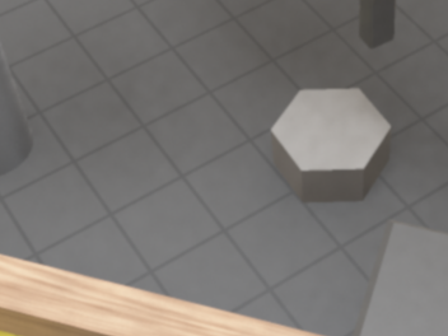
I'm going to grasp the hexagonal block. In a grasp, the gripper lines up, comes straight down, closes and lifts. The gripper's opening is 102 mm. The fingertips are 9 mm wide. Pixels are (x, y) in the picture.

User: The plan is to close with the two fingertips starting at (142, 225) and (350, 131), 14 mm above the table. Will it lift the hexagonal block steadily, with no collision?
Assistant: No.
